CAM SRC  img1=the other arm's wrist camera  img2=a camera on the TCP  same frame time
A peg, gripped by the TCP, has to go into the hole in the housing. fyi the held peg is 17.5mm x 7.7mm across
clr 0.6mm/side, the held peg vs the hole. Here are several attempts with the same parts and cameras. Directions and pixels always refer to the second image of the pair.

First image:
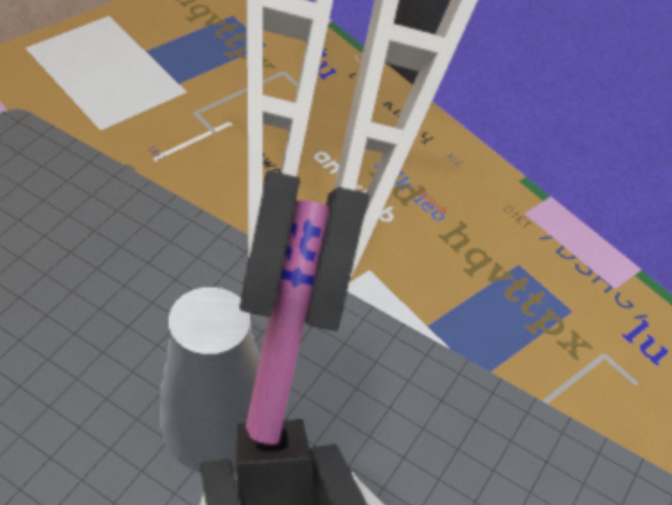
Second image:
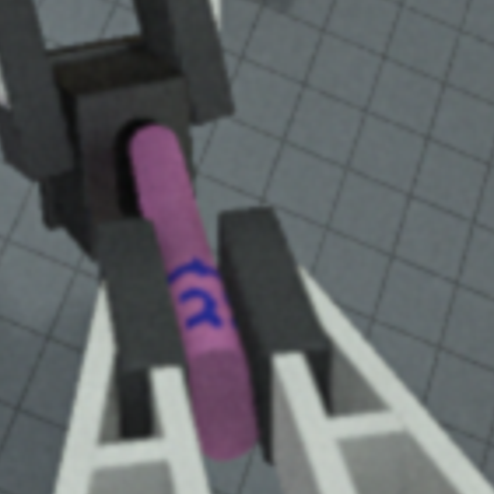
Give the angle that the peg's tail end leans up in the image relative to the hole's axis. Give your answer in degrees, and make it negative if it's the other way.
-7
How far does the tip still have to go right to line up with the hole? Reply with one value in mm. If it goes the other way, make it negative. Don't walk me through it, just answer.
-2.7
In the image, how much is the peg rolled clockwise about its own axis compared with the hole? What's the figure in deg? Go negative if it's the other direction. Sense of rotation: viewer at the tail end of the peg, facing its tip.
-7
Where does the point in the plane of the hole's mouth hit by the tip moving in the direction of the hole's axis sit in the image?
x=155, y=170
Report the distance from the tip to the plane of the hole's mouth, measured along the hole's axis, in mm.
1.6 mm

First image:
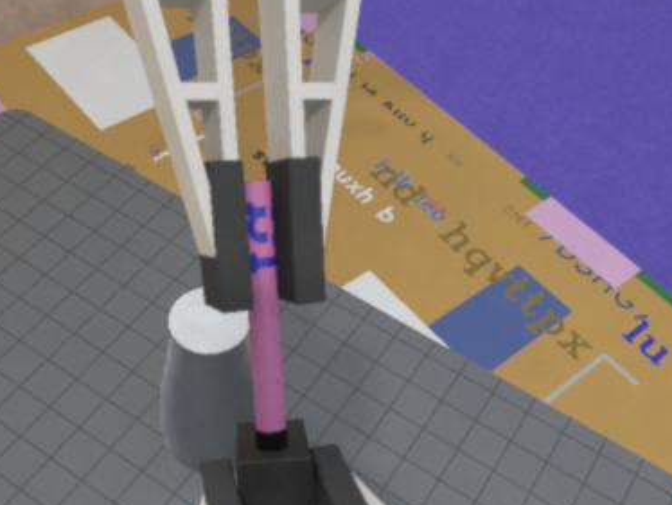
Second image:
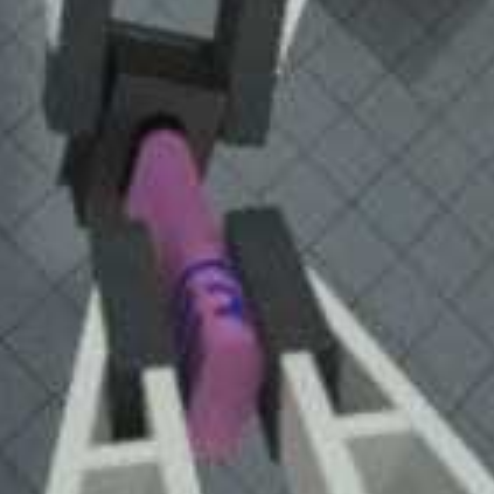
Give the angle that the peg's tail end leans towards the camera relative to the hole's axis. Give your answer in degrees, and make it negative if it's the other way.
0
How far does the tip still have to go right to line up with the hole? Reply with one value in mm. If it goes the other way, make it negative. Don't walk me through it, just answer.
+0.2
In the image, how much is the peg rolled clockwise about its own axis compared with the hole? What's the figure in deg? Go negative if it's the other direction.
0
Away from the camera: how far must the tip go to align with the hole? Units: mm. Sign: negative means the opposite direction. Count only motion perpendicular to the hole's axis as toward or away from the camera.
-0.4
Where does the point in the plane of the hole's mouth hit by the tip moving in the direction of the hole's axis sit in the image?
x=152, y=165
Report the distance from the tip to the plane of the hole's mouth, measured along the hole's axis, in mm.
5.3 mm
